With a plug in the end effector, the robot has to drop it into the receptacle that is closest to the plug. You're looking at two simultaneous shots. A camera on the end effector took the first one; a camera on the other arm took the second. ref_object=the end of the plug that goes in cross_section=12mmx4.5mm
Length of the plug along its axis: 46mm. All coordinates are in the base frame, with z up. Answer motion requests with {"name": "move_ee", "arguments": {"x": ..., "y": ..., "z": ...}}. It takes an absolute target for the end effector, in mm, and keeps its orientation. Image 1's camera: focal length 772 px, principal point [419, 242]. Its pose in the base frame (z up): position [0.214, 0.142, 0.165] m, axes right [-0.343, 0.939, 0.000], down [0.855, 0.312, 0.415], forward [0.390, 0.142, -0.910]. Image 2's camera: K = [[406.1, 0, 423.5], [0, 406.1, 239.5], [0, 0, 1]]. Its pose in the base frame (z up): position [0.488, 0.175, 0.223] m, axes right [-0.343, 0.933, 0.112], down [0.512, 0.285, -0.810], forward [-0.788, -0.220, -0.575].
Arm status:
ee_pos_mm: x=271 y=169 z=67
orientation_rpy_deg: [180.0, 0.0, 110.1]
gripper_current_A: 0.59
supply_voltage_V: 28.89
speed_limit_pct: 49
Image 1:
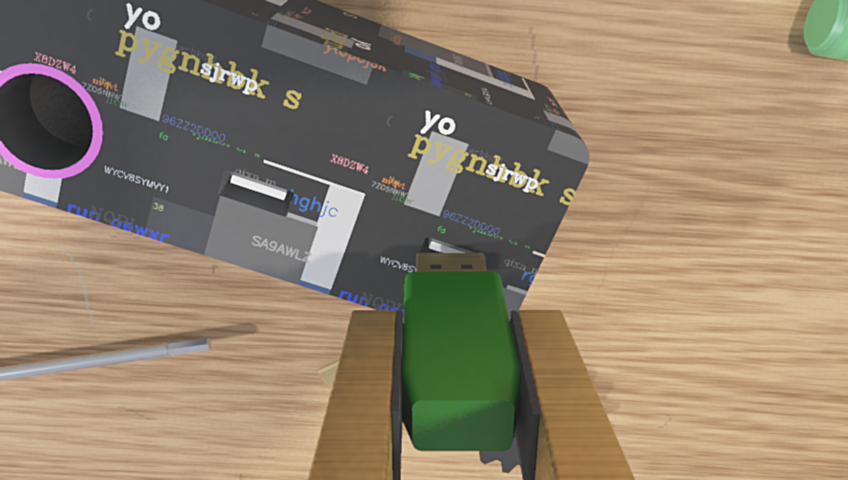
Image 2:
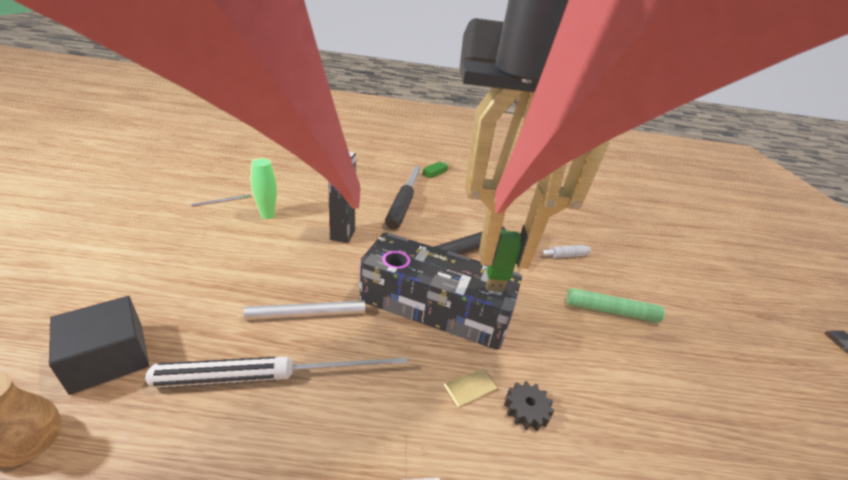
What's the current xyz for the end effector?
x=271 y=169 z=67

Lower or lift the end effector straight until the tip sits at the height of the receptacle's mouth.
{"name": "move_ee", "arguments": {"x": 271, "y": 169, "z": 65}}
